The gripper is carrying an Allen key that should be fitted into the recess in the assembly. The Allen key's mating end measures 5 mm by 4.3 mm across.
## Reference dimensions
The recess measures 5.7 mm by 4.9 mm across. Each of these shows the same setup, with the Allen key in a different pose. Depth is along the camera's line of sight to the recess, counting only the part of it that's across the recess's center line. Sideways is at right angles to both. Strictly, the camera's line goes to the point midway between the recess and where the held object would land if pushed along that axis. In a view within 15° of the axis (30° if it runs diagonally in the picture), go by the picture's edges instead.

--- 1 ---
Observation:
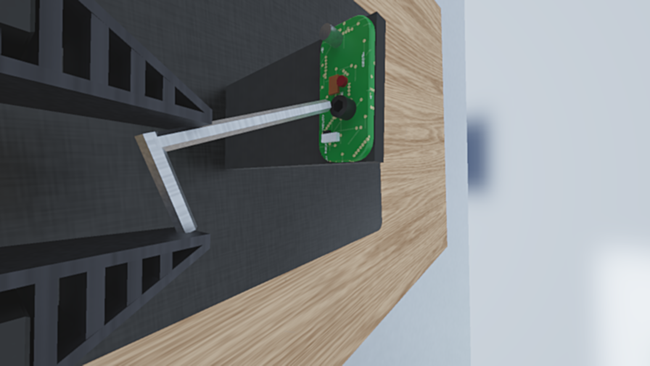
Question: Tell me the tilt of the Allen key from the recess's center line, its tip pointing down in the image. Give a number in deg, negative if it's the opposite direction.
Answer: -20
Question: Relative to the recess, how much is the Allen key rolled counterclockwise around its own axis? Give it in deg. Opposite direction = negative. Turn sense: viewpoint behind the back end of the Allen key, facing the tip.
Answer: 0
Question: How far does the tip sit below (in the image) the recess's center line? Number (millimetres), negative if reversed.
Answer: 1.4
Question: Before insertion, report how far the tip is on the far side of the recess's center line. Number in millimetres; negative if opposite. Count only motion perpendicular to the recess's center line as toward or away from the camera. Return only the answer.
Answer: 2.4
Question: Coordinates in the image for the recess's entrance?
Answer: (338, 106)
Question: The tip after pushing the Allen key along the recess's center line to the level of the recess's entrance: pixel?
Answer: (333, 107)

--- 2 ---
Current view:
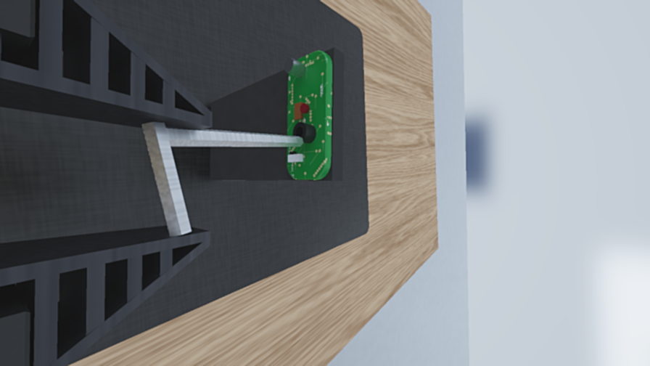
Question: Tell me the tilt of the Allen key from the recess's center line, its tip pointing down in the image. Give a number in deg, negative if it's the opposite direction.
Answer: -3
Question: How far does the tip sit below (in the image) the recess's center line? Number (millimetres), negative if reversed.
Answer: 4.6
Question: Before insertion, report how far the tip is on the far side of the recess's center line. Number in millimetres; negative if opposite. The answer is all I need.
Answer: -2.8
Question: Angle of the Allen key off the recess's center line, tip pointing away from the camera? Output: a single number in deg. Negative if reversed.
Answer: 19
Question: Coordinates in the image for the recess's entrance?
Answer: (299, 131)
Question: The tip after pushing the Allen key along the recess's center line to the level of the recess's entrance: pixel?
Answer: (301, 142)

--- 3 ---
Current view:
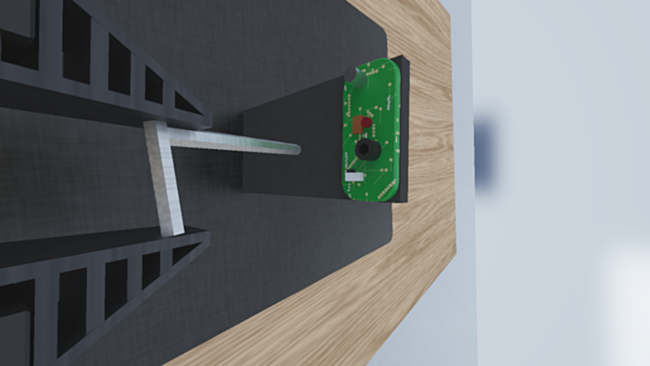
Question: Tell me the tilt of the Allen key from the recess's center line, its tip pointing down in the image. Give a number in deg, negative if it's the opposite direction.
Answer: 0
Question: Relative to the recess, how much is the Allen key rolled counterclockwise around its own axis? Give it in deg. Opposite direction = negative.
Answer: 8
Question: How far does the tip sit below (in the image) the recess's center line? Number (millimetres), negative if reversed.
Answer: 5.3
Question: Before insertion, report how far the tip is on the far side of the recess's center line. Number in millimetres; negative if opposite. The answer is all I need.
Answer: 29.6
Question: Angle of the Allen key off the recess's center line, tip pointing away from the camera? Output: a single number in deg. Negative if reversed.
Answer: 20
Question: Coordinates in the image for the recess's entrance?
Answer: (363, 149)
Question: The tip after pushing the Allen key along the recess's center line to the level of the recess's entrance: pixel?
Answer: (314, 152)

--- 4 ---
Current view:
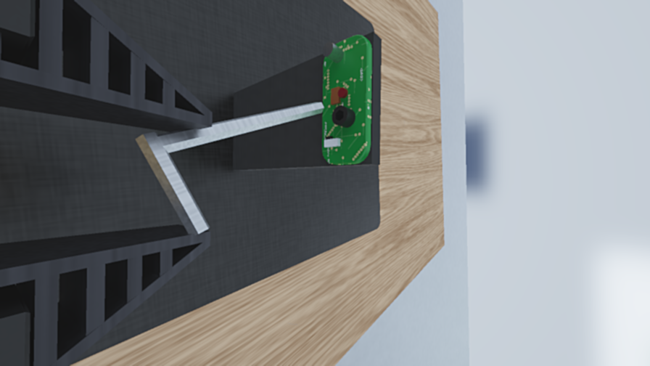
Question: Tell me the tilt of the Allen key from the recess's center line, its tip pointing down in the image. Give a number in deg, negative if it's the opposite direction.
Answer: -19
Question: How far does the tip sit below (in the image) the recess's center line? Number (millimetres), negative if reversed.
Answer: -0.4
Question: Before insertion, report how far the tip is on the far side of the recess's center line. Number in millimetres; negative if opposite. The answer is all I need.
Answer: -1.2
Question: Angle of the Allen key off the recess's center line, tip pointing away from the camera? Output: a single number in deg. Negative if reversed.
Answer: 12
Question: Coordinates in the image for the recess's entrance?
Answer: (339, 115)
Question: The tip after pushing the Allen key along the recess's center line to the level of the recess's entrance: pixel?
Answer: (341, 115)

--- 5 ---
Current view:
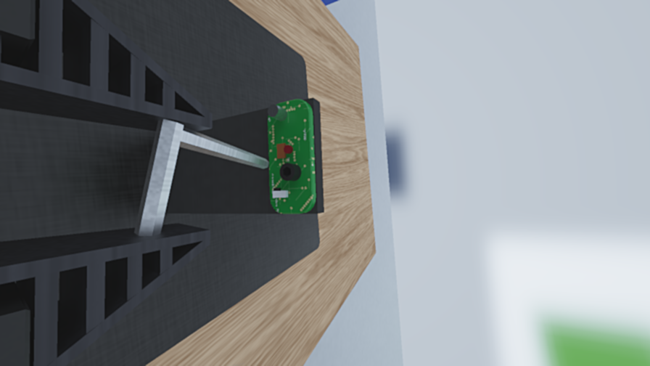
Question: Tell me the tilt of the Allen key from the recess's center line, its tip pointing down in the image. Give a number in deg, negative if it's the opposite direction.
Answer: 3
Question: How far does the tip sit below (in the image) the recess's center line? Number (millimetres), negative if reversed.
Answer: -2.7
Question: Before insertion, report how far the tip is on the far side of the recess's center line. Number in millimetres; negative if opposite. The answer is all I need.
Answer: 5.1
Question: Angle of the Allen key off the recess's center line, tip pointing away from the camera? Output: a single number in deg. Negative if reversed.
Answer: 21
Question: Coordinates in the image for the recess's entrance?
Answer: (286, 171)
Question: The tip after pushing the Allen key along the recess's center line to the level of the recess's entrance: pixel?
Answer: (279, 165)
